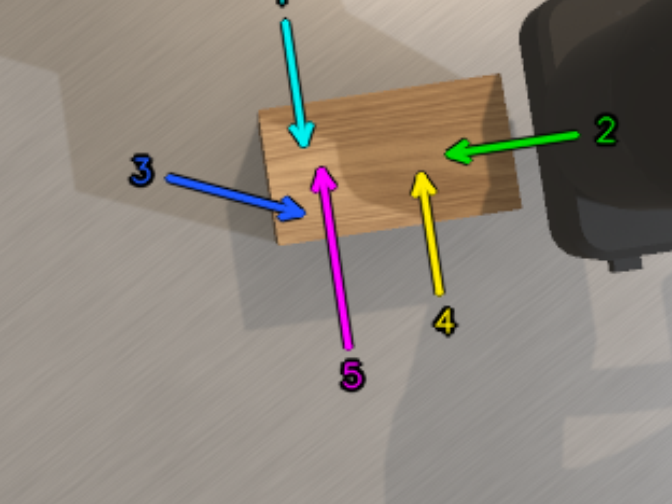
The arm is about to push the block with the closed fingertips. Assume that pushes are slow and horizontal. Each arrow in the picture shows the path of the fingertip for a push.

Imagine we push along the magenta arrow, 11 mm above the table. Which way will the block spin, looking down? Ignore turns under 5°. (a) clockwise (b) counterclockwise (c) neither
a
